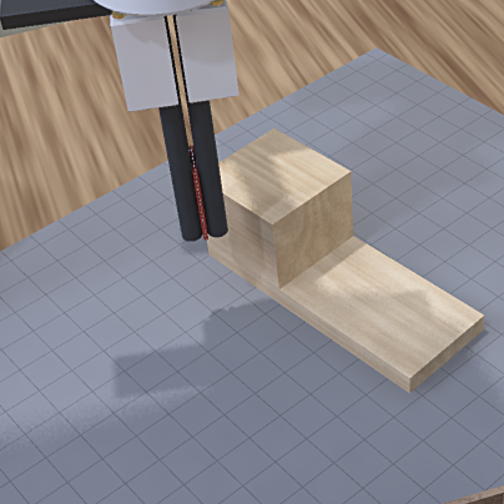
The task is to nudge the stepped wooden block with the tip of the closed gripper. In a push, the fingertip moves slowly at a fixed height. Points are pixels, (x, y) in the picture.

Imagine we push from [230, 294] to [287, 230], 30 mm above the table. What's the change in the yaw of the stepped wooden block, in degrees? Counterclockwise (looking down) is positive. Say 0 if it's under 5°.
0
